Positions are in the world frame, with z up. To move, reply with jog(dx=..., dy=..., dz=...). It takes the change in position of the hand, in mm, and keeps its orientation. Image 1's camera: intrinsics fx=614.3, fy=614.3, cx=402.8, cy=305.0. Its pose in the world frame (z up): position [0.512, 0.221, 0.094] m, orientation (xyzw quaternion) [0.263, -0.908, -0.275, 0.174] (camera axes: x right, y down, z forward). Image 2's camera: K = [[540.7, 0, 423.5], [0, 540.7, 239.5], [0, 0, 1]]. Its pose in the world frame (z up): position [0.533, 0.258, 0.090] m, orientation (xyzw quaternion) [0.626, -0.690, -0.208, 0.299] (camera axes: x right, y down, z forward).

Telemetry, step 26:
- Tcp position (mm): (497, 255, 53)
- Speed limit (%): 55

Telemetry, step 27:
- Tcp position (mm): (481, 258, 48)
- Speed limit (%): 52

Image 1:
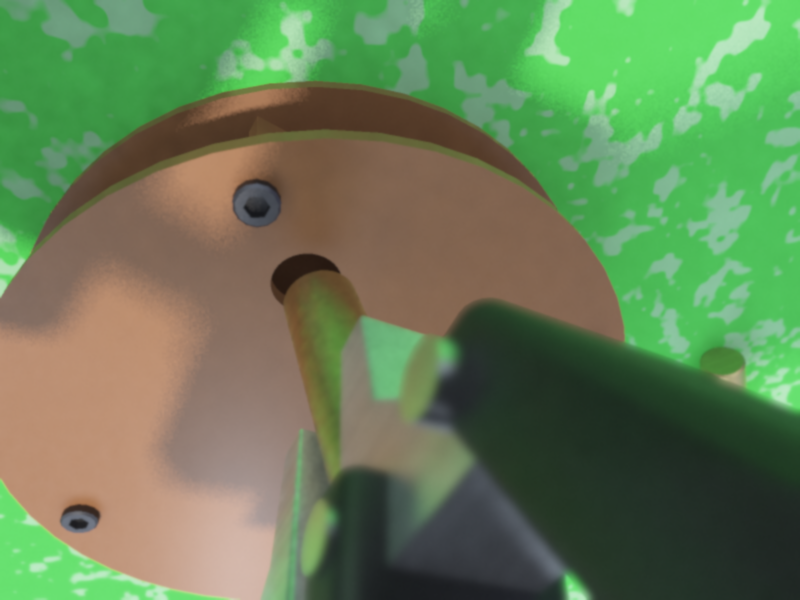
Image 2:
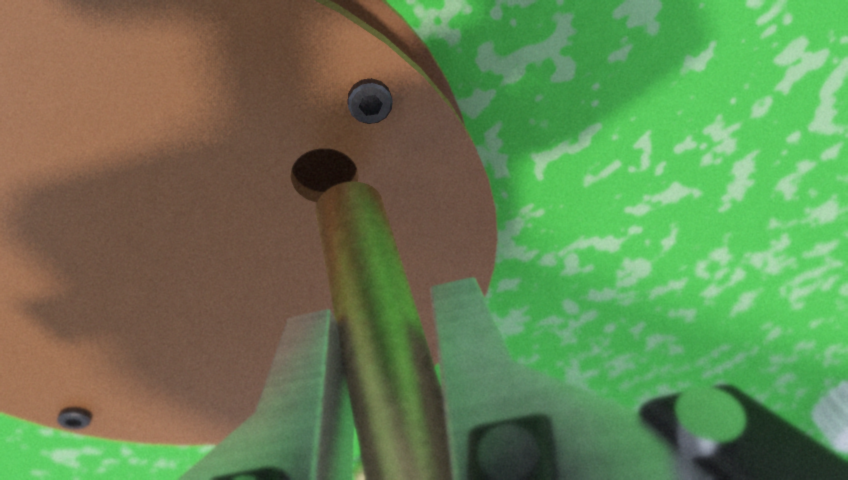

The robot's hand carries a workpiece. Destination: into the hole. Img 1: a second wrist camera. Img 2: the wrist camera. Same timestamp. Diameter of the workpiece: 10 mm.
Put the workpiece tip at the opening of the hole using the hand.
jog(dx=0, dy=3, dz=-9)

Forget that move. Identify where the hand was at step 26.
(497, 255, 53)
